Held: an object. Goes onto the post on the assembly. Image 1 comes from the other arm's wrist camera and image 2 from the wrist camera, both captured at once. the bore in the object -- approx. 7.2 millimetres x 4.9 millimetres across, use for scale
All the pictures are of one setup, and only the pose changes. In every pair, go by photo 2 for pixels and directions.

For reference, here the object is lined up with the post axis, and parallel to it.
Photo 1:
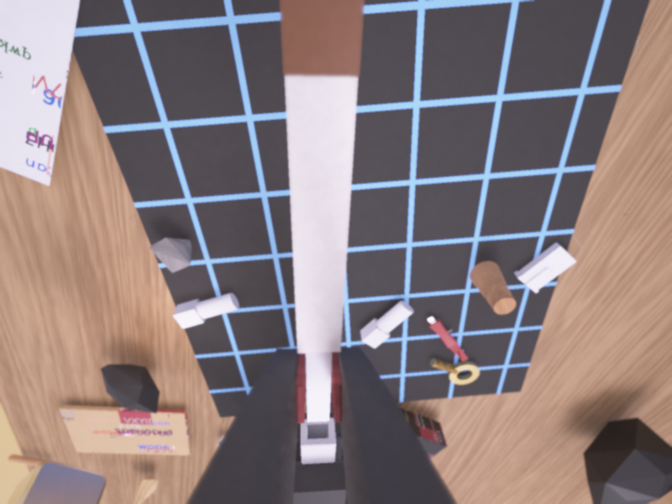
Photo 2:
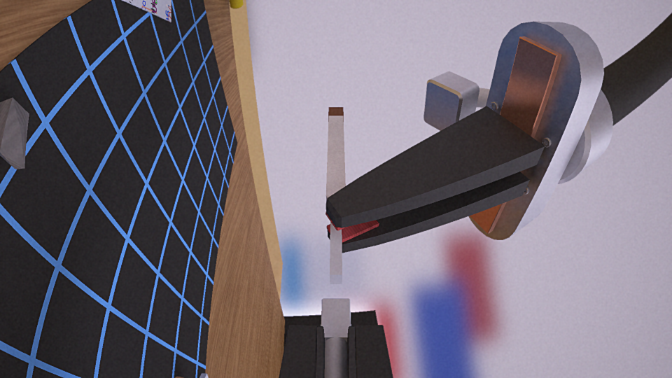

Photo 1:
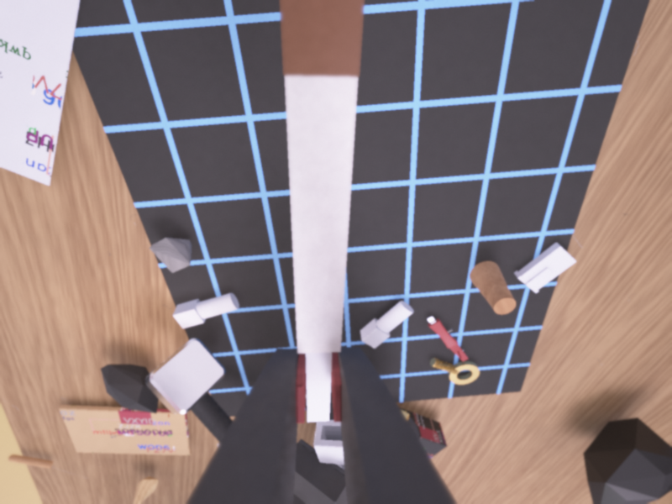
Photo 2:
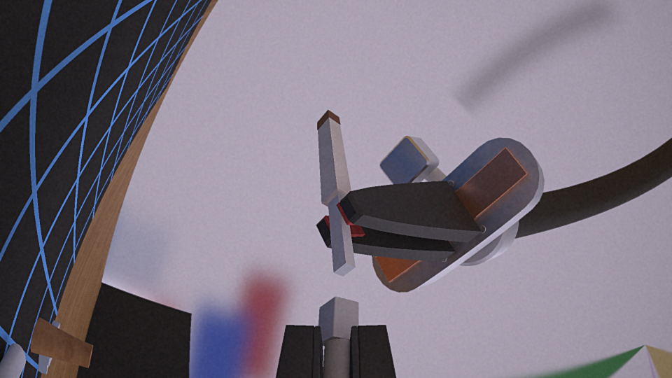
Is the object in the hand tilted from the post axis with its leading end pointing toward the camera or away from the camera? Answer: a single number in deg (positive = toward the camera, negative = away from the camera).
6
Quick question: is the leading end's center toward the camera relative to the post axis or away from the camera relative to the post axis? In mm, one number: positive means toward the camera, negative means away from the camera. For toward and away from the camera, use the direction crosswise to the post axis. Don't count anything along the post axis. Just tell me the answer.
-3.5
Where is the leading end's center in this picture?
(338, 304)
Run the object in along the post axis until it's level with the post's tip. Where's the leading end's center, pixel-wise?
(336, 276)
